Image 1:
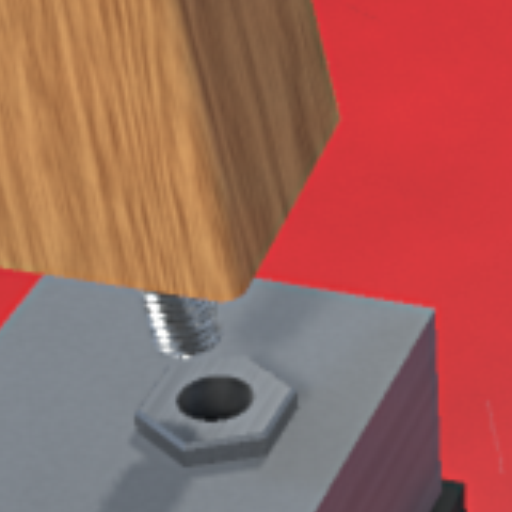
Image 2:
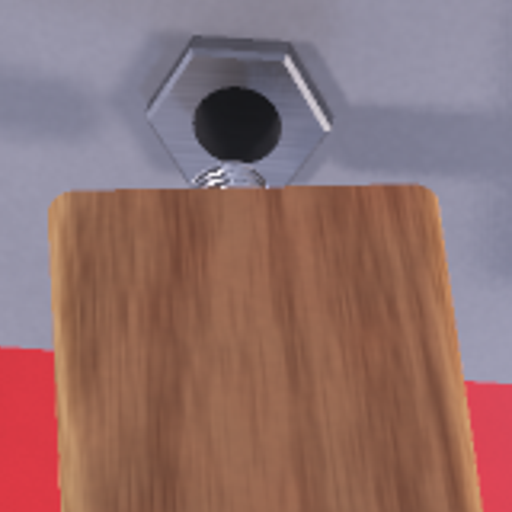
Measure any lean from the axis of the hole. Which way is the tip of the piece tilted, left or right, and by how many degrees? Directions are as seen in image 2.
Left, 9 degrees
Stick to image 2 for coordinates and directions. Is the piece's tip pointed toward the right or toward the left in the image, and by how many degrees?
Toward the left, 9°
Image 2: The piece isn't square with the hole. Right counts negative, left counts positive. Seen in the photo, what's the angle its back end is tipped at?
-9°
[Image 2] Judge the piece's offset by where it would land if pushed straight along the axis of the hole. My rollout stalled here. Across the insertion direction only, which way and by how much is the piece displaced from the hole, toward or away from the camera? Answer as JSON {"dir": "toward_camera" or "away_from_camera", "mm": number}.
{"dir": "away_from_camera", "mm": 2.0}
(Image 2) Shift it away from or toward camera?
Toward
